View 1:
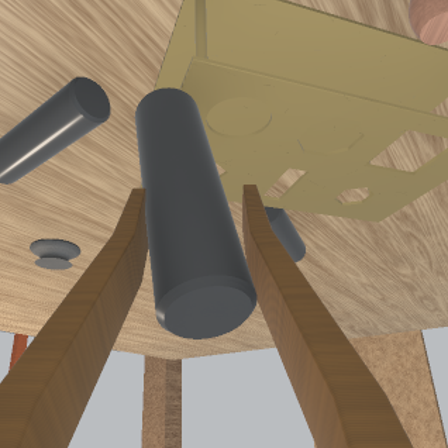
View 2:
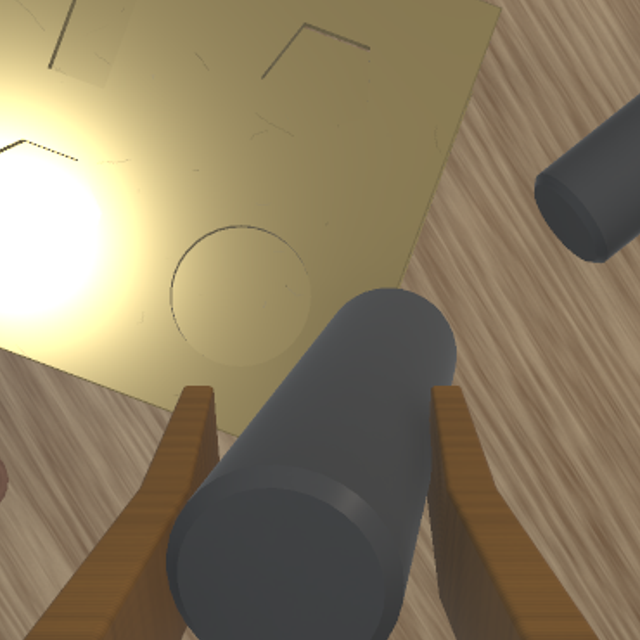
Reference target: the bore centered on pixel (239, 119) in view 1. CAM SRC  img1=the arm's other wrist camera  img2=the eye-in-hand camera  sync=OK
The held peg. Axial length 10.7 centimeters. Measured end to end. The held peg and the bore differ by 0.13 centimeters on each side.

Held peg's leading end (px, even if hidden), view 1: [166, 115]
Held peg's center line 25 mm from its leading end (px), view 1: [173, 146]
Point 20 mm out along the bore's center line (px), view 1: [241, 154]
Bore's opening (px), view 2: [240, 295]
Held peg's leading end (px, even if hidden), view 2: [390, 352]
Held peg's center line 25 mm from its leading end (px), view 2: [375, 384]
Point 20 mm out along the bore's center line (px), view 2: [229, 280]
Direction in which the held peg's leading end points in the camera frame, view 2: [0.16, -0.36, 0.92]
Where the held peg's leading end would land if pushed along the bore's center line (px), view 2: [389, 355]
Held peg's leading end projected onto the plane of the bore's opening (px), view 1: [167, 103]
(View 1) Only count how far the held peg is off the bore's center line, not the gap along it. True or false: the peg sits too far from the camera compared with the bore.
False
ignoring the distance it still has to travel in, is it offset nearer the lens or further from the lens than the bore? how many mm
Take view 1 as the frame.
nearer the lens, 12.5 mm
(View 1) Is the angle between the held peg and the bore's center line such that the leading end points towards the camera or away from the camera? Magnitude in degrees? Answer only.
20.8 deg away
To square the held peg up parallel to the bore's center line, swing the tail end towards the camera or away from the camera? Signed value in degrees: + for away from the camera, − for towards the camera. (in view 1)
+20.8
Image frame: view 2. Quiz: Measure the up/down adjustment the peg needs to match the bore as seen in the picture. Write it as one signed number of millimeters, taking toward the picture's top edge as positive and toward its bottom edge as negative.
+13.2 mm
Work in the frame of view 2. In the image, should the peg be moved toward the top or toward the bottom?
Top
